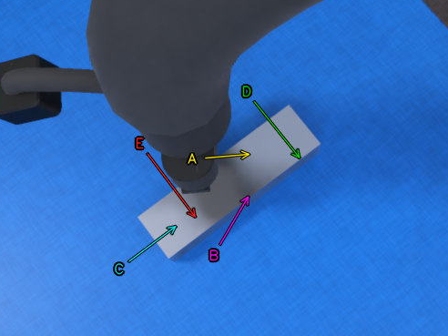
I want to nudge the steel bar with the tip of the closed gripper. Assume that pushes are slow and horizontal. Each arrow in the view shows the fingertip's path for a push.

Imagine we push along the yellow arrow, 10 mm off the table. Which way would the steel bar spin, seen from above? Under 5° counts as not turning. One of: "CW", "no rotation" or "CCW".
CW
